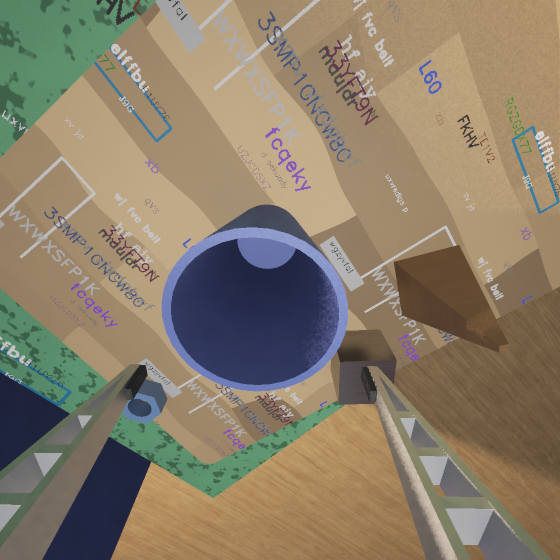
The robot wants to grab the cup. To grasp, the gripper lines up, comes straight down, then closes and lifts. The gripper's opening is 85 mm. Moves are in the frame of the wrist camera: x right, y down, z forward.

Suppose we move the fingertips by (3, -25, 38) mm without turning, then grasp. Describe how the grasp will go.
It's held firmly, and lifts cleanly.
